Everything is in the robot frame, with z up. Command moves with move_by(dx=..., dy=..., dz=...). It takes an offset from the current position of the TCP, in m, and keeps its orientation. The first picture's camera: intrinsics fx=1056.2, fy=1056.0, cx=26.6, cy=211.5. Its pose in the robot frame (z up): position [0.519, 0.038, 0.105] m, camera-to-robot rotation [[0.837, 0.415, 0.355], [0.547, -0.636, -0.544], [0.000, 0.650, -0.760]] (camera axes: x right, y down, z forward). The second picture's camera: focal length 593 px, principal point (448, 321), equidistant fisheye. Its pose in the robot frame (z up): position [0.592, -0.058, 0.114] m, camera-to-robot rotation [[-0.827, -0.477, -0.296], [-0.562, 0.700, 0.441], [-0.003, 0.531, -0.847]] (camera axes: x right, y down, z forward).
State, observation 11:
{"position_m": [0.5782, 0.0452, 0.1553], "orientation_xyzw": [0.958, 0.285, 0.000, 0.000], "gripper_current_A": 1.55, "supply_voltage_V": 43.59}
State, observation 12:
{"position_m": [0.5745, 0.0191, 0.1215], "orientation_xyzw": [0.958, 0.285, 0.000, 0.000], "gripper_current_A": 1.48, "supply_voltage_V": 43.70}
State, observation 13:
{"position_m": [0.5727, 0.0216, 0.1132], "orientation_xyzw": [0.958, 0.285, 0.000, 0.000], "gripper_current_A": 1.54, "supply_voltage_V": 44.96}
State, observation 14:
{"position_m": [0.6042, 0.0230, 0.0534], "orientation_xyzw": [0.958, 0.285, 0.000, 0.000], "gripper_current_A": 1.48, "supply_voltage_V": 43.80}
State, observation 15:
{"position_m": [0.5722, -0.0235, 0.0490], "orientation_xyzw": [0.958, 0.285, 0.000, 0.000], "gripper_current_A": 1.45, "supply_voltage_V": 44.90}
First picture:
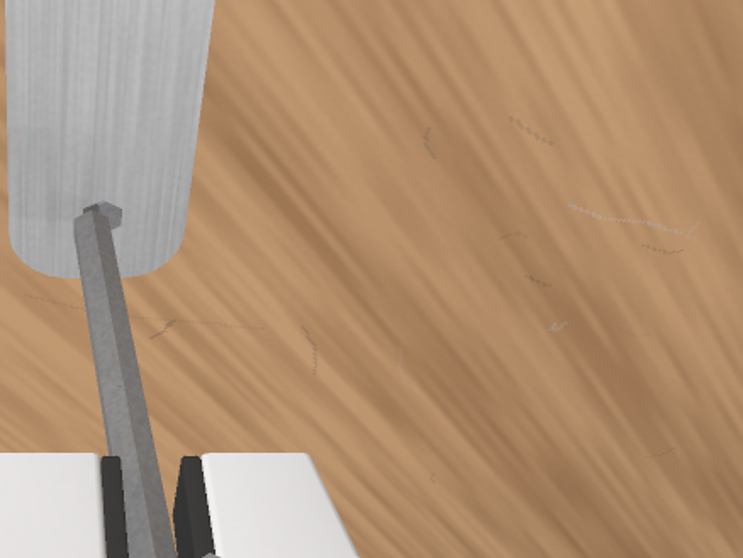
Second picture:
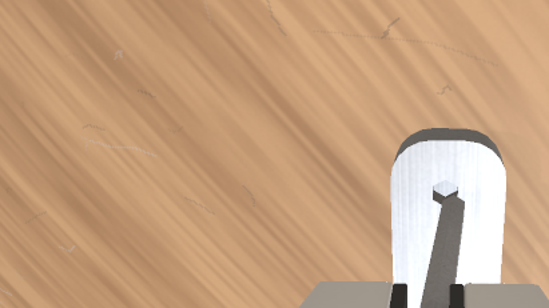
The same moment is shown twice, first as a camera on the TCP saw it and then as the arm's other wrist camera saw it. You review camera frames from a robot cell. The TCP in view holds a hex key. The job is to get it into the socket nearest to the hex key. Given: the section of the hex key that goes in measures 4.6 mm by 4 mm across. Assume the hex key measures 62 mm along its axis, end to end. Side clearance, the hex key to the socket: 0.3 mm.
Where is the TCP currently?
[0.5722, -0.0235, 0.0490]
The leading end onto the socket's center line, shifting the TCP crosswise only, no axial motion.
move_by(dx=0.0021, dy=-0.0004, dz=0.0000)
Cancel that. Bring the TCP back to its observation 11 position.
move_by(dx=0.0060, dy=0.0687, dz=0.1063)
